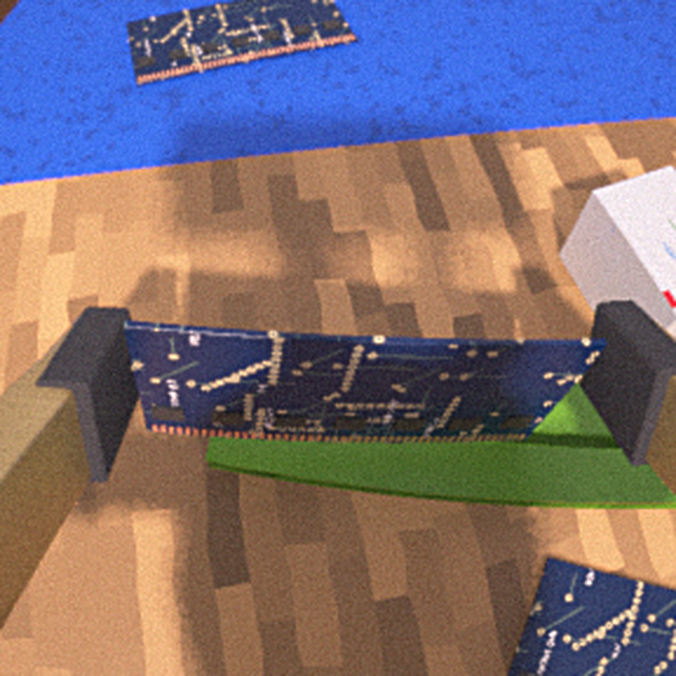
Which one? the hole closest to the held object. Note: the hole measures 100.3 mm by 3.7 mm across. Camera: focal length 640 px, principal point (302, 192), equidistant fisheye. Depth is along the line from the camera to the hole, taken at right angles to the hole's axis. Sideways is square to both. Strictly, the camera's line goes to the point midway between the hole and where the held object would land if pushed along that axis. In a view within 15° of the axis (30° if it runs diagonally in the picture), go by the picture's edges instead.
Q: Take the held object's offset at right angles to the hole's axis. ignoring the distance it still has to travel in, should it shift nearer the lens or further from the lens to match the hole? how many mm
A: further from the lens, 16.5 mm
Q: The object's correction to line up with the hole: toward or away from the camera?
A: Away
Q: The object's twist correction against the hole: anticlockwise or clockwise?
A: The twist correction is clockwise.
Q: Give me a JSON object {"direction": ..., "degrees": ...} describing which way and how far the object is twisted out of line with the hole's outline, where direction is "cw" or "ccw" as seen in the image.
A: {"direction": "ccw", "degrees": 9}
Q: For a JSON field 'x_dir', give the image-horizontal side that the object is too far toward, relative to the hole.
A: left
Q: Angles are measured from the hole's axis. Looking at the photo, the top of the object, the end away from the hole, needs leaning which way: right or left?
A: left
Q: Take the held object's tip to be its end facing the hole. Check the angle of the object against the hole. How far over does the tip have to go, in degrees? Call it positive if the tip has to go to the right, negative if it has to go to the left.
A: +3°
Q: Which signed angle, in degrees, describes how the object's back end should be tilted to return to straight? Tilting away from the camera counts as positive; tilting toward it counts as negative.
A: -8°
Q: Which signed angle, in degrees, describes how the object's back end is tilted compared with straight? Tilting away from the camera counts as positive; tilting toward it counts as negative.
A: +8°
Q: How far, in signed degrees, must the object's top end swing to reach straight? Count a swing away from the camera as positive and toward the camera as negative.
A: -8°
